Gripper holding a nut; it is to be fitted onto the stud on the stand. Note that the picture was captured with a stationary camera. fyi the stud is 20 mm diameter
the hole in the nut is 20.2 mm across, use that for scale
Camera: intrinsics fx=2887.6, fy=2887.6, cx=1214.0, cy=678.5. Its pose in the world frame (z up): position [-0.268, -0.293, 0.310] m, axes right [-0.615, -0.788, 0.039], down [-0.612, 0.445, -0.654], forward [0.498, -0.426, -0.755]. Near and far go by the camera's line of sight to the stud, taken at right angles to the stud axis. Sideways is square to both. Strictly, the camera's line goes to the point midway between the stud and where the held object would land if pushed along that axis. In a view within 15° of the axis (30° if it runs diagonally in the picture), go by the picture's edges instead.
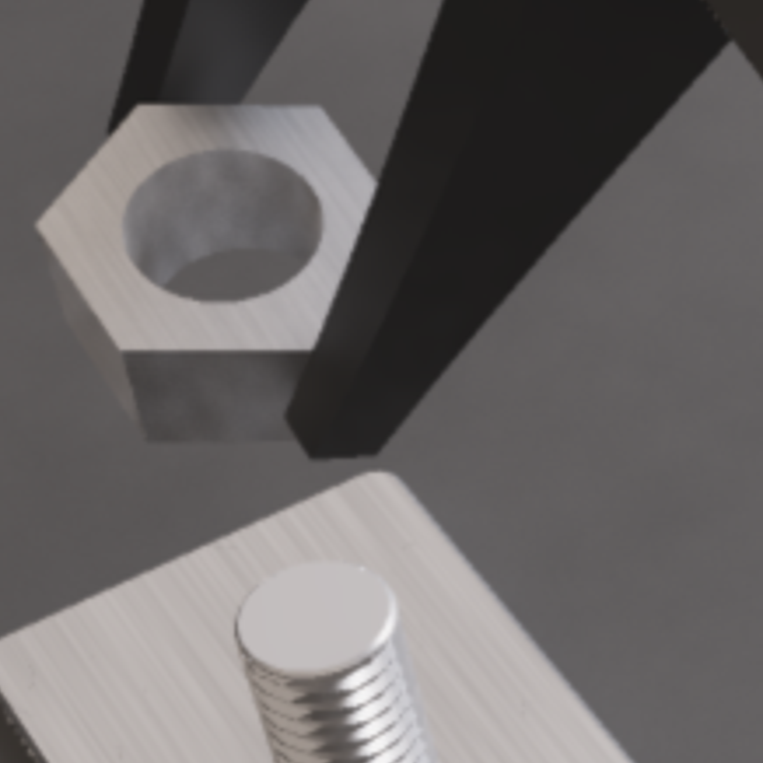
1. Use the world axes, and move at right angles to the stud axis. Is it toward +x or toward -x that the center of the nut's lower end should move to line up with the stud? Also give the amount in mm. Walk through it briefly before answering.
Move to the right ≈ -1.7 mm, along [-0.26, -0.96, 0.00]
Move away from the viewer ≈ 1.4 mm, along [0.96, -0.26, 0.00]
x: -1.7 × -0.26 + 1.4 × 0.96 = 1.8 mm
Answer: +x, 1.8 mm
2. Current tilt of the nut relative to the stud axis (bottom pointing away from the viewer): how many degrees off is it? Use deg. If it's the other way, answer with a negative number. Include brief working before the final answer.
If it were straight, the nut would be seen about 50° from end-on
It's seen about 37° from end-on
Its rear end leans 50 - 37 = 13° toward the viewer, so its bottom points away from the viewer
Answer: 13
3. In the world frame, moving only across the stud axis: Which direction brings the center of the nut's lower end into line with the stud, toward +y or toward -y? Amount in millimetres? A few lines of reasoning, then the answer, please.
Move to the right ≈ -1.7 mm, along [-0.26, -0.96, 0.00]
Move away from the viewer ≈ 1.4 mm, along [0.96, -0.26, 0.00]
y: -1.7 × -0.96 + 1.4 × -0.26 = 1.3 mm
Answer: +y, 1.3 mm
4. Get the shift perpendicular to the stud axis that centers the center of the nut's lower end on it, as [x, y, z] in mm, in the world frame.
[1.8, 1.2, 0.0]
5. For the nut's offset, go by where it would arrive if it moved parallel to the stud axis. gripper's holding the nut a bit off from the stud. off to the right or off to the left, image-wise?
to the right
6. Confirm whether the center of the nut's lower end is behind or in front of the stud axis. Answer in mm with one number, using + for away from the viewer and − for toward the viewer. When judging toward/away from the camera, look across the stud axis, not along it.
-1.4
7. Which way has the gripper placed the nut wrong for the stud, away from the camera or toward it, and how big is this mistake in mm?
Toward the camera, 1.4 mm.
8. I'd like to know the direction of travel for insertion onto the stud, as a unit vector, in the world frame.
[0.00, 0.00, -1.00]
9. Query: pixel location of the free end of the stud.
(314, 615)
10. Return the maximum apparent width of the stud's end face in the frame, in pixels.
154 px
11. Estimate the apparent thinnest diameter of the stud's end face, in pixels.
106 px
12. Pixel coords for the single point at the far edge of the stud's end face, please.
(300, 564)
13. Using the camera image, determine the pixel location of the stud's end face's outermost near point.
(329, 667)
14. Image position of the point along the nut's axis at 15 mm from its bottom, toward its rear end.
(226, 236)
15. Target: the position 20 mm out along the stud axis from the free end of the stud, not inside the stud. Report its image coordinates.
(281, 500)
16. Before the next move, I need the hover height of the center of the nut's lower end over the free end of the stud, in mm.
48.7 mm
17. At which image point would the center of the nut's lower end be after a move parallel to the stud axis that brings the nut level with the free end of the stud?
(330, 619)
